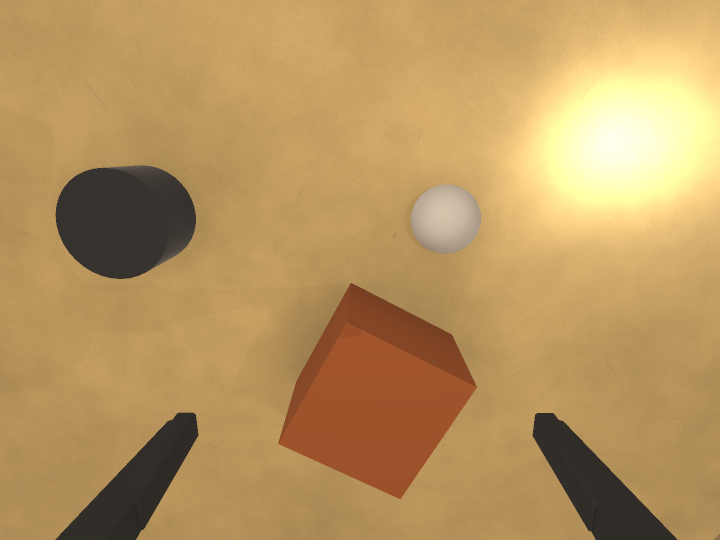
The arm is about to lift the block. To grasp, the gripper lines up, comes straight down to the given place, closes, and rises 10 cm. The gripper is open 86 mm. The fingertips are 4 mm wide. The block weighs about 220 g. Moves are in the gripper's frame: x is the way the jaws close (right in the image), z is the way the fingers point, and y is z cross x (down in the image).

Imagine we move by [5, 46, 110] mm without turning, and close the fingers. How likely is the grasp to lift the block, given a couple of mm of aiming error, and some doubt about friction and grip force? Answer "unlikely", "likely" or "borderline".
likely

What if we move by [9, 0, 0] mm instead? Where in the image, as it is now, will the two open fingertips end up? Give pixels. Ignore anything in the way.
[233, 424] and [569, 424]

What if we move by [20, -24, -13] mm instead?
[256, 363] and [662, 362]
